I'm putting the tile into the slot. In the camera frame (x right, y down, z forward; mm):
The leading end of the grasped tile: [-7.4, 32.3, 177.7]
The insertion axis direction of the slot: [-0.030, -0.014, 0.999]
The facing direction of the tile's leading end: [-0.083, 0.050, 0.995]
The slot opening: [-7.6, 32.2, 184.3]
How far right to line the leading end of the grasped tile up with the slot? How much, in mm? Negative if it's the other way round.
0.0
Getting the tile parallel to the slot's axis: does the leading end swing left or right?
right
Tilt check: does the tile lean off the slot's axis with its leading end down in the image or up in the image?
down
